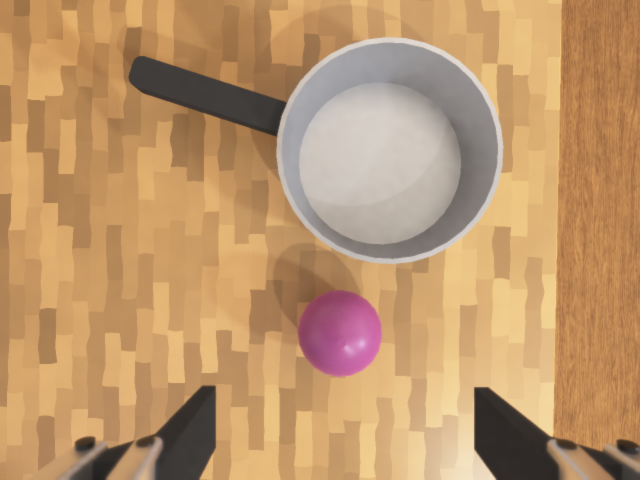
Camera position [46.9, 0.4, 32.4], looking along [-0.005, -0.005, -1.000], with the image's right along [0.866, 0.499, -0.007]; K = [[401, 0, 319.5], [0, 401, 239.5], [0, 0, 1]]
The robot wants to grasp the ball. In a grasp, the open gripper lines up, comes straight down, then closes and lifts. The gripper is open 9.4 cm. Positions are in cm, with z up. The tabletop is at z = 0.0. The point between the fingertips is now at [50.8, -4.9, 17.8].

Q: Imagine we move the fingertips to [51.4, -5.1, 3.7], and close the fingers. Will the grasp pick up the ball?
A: Yes.

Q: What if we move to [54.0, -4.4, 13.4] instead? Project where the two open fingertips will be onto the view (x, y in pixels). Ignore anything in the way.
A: [303, 399] and [502, 400]

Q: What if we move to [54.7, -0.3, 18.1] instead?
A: [372, 363] and [638, 365]
